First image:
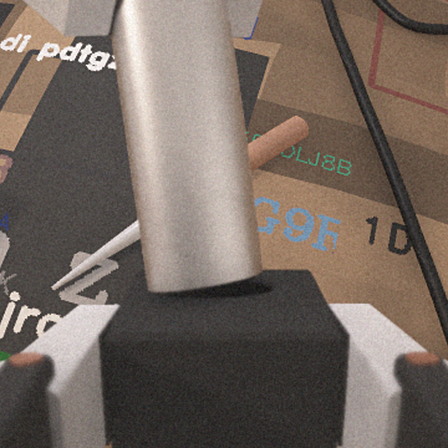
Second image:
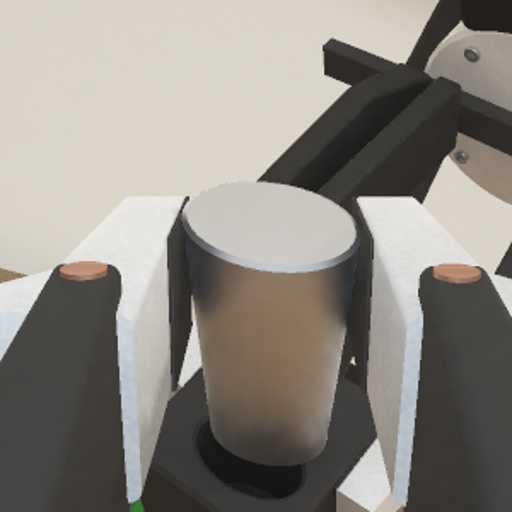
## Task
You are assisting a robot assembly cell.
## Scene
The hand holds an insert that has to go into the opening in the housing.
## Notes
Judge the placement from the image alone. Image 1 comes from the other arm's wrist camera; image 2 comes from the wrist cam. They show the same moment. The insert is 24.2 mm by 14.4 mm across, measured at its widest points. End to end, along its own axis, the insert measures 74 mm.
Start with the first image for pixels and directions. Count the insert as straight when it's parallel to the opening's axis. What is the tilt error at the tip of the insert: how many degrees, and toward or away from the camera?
5.8° toward the camera
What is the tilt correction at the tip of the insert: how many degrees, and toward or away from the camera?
5.8° away from the camera
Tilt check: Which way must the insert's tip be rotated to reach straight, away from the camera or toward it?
The tip must be rotated 5.8° away from the camera.
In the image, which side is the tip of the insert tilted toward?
Right
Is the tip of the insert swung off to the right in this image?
Yes.
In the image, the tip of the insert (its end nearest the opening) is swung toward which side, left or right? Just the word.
right
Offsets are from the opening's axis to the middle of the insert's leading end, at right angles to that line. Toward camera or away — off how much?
6 mm toward the camera.
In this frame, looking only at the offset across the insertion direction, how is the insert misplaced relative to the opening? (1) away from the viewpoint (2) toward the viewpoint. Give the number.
2
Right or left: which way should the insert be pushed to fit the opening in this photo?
It should be pushed to the right.
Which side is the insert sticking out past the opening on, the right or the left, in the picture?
left
